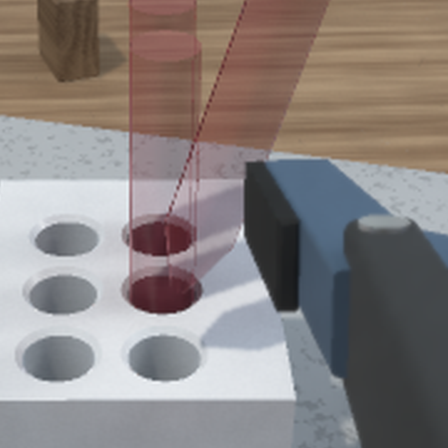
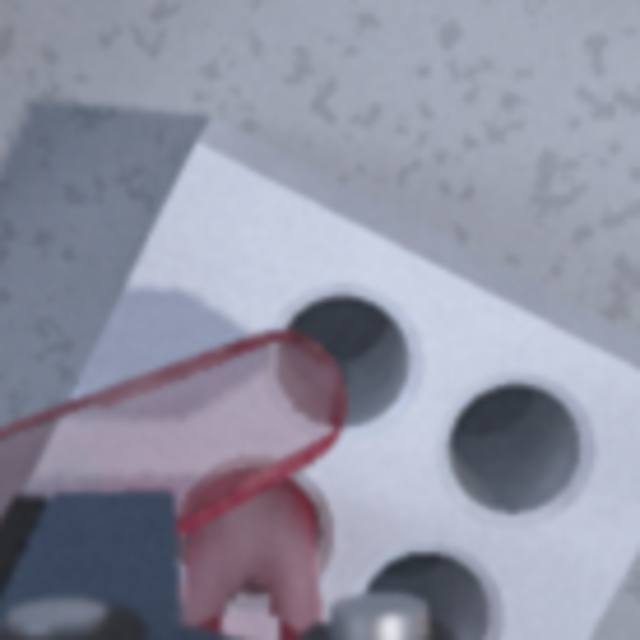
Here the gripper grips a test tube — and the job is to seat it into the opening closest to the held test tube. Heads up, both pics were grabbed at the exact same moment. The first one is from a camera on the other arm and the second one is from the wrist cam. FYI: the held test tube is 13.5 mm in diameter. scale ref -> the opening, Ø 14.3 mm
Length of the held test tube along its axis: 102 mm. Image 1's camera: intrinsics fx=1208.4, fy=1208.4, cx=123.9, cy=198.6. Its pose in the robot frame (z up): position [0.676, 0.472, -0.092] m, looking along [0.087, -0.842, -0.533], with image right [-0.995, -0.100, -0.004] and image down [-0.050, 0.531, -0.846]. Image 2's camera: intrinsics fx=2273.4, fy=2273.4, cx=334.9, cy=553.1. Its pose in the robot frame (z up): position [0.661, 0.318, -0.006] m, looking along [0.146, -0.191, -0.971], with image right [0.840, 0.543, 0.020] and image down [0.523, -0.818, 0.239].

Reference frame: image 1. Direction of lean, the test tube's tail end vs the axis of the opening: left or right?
right

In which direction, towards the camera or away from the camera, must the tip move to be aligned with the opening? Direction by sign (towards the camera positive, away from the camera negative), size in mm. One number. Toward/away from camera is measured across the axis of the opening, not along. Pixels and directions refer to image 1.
0.6

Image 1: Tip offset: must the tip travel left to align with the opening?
yes

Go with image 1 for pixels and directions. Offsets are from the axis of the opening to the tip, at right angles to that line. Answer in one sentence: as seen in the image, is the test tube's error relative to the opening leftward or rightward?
Its error is rightward.

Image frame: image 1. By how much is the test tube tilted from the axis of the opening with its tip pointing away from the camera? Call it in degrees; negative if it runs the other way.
-10

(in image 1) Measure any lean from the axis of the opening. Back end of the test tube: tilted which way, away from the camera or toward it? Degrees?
Away from the camera, 10°
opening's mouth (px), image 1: [164, 352]
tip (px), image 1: [178, 288]
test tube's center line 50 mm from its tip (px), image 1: [270, 43]
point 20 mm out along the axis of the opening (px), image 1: [165, 269]
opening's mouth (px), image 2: [343, 364]
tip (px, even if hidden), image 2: [321, 381]
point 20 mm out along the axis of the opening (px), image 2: [347, 396]
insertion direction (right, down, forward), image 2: [-0.02, -0.24, 0.97]
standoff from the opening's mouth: 15.2 mm
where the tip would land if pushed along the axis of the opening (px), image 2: [319, 357]
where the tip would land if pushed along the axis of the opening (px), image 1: [177, 350]

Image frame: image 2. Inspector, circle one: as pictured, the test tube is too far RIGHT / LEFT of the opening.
Left
